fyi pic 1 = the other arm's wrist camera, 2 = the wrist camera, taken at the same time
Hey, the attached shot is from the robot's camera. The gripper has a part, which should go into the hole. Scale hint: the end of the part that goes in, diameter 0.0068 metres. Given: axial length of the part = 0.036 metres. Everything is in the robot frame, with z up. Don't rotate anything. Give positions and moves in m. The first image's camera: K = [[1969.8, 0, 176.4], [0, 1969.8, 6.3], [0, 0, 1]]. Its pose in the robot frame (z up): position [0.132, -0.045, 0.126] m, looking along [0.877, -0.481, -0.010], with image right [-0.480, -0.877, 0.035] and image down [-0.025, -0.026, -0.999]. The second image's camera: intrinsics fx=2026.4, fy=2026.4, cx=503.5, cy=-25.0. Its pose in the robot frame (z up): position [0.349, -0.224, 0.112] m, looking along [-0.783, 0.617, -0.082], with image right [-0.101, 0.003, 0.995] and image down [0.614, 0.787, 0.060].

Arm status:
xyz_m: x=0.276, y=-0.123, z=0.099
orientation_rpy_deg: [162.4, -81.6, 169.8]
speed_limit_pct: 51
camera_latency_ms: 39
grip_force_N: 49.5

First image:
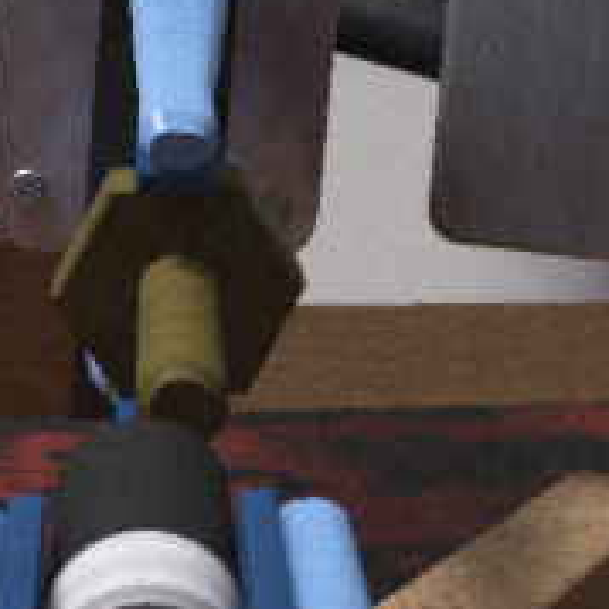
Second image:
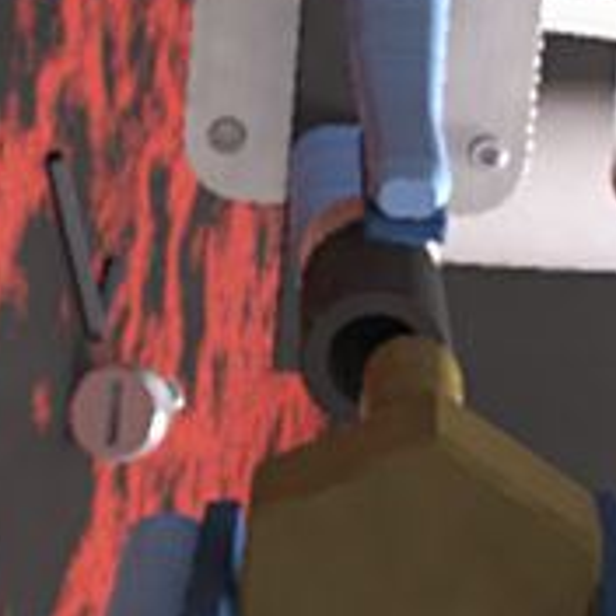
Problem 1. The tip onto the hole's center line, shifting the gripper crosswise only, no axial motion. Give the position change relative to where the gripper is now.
x=0.002, y=0.002, z=-0.002

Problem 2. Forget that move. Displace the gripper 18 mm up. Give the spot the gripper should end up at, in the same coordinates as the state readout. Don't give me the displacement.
x=0.276, y=-0.123, z=0.117
